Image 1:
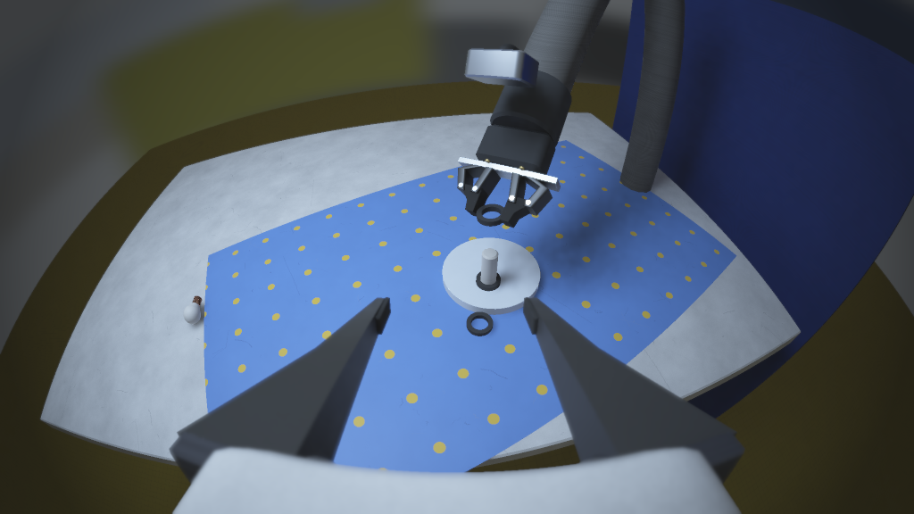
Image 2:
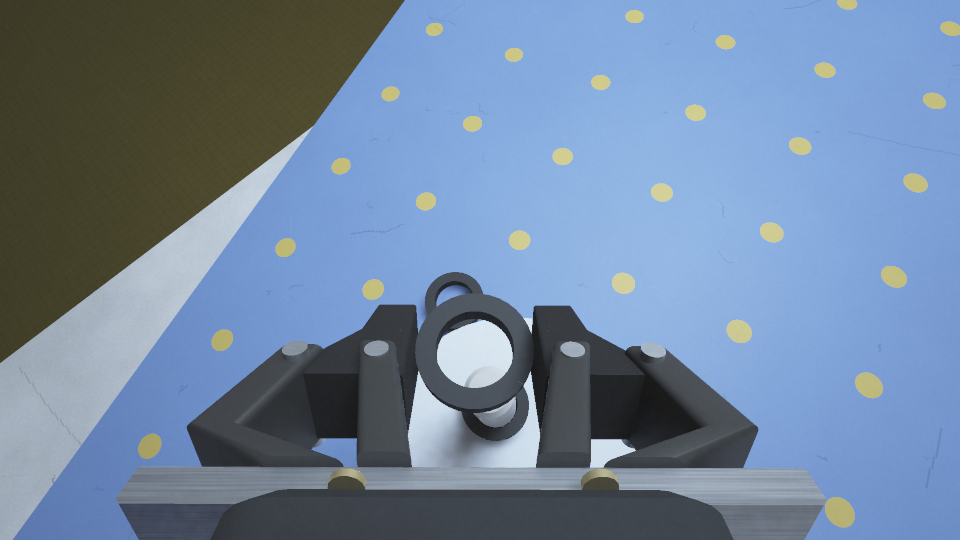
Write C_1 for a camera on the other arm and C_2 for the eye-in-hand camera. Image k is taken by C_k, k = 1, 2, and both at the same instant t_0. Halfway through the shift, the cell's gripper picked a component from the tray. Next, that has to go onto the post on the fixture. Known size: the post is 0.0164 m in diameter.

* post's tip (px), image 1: [490, 252]
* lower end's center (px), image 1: [491, 217]
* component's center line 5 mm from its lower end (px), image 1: [491, 212]
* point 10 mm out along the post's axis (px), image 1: [490, 245]
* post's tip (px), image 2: [488, 391]
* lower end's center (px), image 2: [474, 354]
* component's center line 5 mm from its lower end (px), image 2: [474, 348]
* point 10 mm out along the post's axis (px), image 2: [486, 386]
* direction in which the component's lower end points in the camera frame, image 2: [-0.01, 0.43, 0.90]
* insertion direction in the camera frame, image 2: [0.08, 0.37, 0.93]
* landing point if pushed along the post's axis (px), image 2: [487, 383]
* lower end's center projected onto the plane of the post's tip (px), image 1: [489, 254]

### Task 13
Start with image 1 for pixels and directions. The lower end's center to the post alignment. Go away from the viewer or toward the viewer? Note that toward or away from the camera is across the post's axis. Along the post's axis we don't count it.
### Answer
away

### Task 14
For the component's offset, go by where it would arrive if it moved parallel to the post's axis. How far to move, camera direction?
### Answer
2.3 mm away from the camera.

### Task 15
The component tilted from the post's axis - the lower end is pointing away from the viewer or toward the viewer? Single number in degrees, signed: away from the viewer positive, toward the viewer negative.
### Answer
1

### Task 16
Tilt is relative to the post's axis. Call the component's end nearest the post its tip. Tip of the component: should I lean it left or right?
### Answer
Left.

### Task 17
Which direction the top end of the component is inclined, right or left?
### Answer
It is inclined to the left.

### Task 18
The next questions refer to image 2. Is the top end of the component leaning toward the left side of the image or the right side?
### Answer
Right side
